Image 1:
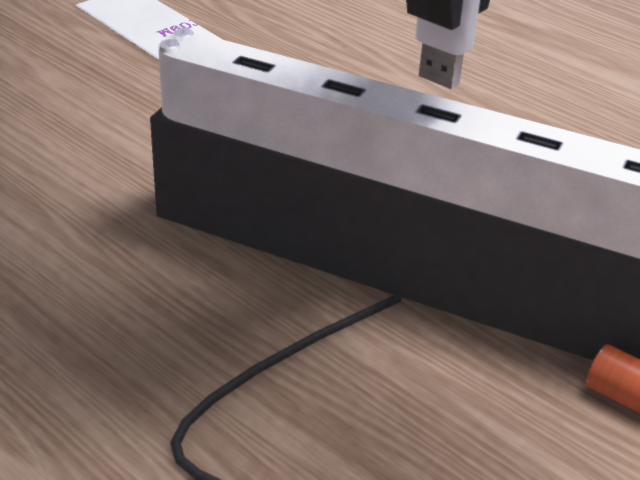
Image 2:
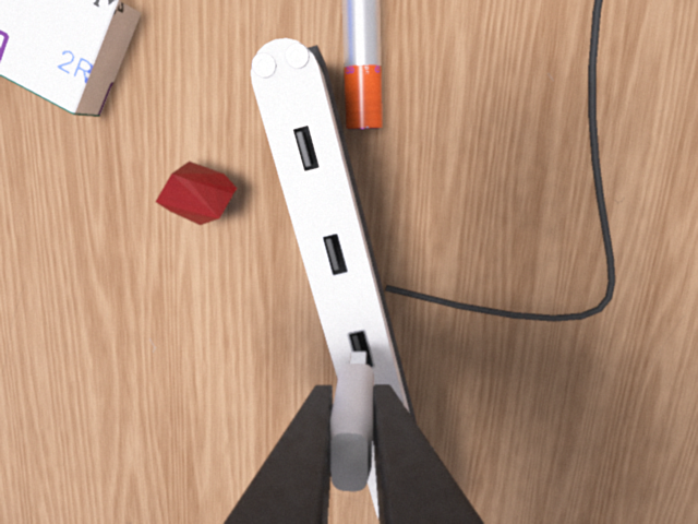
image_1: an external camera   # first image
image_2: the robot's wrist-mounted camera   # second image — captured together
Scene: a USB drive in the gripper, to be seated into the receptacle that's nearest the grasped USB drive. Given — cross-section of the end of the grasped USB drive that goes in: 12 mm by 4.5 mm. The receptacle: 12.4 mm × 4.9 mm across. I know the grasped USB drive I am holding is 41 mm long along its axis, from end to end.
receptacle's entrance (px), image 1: (438, 113)
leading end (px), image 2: (358, 370)
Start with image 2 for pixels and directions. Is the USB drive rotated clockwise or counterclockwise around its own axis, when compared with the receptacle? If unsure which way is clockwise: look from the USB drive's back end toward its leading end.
clockwise
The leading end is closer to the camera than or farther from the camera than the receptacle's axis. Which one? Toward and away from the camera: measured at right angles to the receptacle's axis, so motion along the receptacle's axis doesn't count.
farther
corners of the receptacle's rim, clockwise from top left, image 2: (348, 333), (364, 330), (373, 366), (358, 370)
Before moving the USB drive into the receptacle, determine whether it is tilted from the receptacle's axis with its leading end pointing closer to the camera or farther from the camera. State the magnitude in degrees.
closer, 1°
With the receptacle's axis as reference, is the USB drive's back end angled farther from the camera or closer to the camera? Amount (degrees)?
farther, 1°
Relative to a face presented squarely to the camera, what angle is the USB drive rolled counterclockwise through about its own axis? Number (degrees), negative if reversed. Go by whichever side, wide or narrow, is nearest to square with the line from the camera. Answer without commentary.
5
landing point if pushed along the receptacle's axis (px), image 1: (435, 110)
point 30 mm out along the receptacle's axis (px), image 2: (361, 400)
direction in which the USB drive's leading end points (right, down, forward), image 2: [0.07, -0.26, 0.96]
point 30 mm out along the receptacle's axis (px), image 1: (449, 22)
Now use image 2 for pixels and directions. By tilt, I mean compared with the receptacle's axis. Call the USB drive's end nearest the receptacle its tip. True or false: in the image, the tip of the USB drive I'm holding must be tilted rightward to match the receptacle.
False
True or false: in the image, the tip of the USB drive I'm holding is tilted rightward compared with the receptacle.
True
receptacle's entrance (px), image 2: (361, 350)
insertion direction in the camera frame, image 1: [-0.04, 0.79, 0.61]
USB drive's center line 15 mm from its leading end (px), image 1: (444, 33)
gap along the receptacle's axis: 10.3 mm
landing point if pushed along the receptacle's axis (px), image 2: (358, 355)
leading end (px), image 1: (438, 80)
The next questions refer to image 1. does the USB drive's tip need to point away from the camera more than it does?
yes
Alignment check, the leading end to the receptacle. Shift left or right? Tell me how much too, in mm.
right, 1.1 mm
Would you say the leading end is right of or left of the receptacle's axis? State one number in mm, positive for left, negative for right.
1.1
